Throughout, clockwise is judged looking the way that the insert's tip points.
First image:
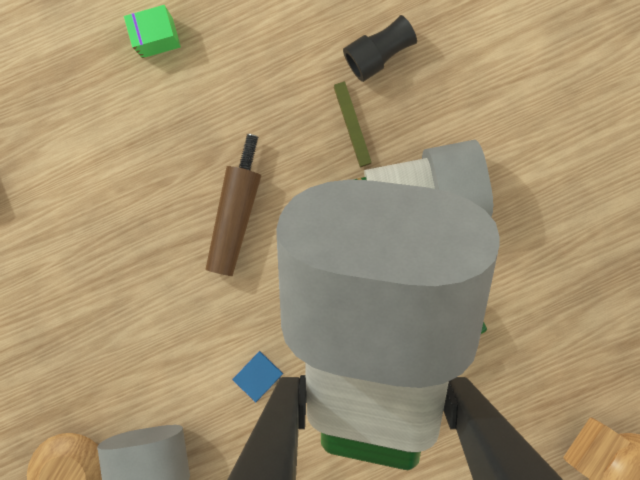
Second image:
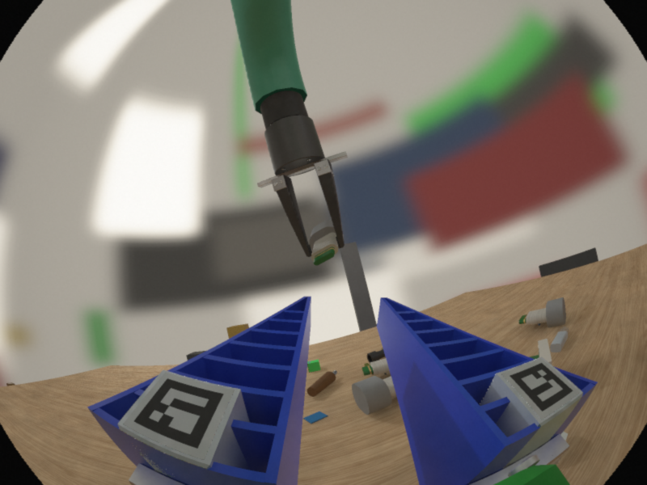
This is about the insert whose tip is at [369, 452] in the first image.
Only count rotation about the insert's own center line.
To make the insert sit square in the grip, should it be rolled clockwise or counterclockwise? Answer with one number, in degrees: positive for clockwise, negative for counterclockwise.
-14.1
